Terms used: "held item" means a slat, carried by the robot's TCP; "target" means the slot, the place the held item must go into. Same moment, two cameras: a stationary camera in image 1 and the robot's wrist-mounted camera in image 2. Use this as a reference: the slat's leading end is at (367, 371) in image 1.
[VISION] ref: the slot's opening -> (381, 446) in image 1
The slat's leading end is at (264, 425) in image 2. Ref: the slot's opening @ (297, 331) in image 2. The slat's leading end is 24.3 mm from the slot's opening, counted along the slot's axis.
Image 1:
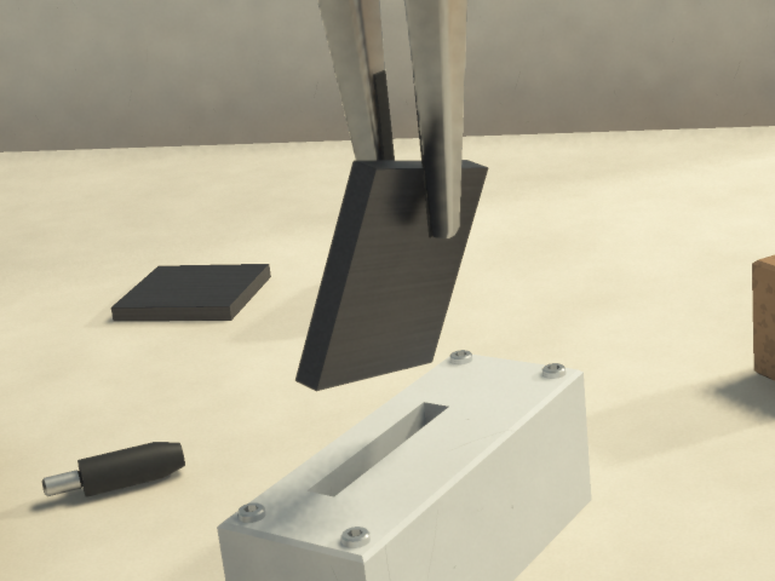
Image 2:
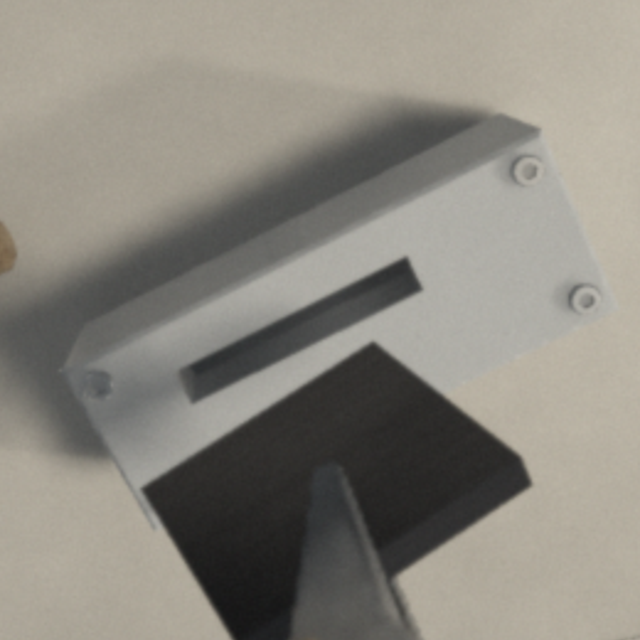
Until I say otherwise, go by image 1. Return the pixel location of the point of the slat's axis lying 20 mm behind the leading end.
(391, 286)
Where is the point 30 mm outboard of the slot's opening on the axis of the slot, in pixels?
(367, 327)
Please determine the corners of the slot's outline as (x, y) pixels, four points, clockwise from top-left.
(306, 490), (423, 402), (449, 406), (334, 497)
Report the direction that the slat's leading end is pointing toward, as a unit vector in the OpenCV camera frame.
[-0.26, 0.93, 0.24]
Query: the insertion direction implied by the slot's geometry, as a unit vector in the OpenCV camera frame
[0.10, 0.94, 0.33]
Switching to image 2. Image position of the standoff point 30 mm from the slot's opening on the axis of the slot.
(304, 377)
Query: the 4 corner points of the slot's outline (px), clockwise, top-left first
(173, 372), (407, 255), (423, 290), (191, 404)
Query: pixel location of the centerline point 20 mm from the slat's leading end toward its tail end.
(309, 475)
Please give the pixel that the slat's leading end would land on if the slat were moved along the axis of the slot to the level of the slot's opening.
(262, 383)
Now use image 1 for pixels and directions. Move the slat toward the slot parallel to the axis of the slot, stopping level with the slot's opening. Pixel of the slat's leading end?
(379, 470)
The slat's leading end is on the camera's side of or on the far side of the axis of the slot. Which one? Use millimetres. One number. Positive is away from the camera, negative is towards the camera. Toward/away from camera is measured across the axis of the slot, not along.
-12
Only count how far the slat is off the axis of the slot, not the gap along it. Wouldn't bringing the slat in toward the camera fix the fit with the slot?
No
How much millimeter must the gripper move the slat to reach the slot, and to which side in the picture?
1 mm to the right
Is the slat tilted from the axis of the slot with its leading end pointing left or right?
left
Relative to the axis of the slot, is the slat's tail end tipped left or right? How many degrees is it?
21.1° right
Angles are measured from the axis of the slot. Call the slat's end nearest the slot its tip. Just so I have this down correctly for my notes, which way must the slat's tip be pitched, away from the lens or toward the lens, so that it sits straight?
Away
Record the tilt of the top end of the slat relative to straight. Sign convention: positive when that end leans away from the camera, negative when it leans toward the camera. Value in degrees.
4.0°
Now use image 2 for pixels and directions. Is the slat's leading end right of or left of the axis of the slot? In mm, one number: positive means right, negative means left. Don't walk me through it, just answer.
-8
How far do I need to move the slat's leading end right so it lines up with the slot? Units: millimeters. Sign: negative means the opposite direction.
+8
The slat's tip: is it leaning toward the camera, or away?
toward
